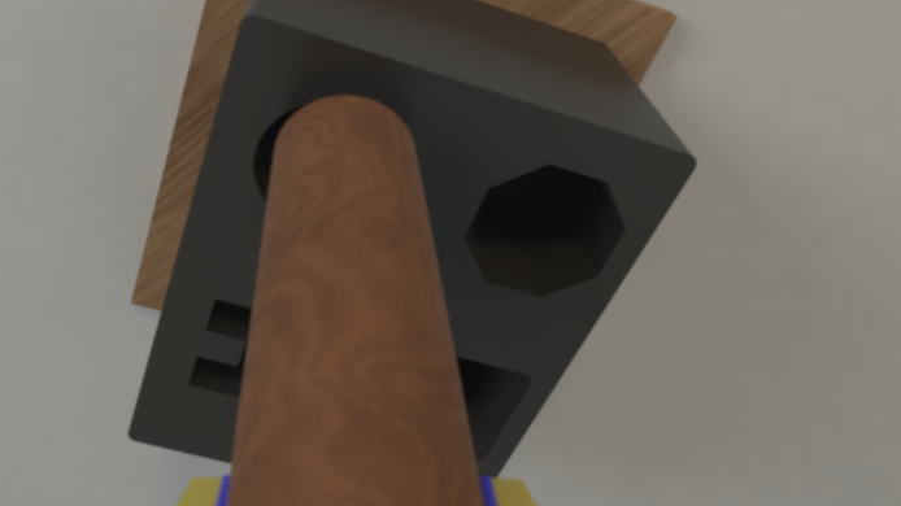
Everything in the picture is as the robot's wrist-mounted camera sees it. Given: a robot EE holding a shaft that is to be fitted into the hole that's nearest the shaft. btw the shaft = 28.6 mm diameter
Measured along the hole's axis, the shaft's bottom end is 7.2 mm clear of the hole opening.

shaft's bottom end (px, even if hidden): (344, 155)
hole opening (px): (328, 170)
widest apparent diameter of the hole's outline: 150 px
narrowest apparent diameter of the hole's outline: 130 px
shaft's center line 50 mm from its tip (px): (349, 314)
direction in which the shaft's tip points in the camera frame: [-0.01, -0.51, 0.86]
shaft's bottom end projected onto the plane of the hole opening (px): (345, 139)

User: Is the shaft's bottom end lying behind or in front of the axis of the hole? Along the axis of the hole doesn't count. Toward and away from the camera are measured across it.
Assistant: in front

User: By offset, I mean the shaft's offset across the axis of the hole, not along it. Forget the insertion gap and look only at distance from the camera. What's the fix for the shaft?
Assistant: Move it away from the camera.

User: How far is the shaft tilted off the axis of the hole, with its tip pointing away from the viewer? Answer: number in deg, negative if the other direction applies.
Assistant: 0.0

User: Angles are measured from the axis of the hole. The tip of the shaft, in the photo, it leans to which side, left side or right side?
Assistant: left

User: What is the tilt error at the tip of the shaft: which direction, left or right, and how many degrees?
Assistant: Left, 1.5°
